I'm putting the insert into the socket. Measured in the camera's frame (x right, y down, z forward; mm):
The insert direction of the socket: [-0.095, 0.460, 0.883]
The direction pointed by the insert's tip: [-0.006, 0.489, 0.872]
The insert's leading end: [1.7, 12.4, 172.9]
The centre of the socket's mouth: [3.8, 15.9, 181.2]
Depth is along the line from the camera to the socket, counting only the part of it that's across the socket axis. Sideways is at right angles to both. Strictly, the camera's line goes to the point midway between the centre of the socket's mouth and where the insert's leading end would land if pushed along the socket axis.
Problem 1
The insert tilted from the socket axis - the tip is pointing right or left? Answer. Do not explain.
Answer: Right
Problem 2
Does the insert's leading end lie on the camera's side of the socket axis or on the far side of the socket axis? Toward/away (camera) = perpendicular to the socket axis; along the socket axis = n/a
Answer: Camera's side
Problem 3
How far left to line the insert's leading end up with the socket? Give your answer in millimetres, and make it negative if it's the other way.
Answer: -2.7
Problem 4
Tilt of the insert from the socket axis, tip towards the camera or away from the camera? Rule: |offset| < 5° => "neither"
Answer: neither
